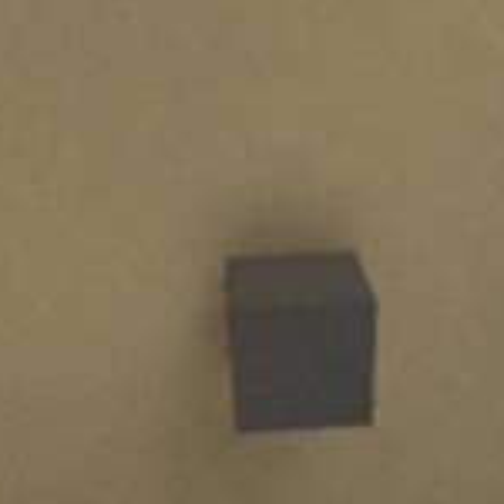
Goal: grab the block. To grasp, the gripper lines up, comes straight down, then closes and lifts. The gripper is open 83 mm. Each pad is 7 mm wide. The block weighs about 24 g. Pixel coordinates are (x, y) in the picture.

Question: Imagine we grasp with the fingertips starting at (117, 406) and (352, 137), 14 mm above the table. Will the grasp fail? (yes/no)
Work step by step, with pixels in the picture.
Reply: Way in: clear.
The fingers overlap it by 14 mm from their tips.
They meet a corner or a slope.
That's too steep for friction to hold.
Answer: yes
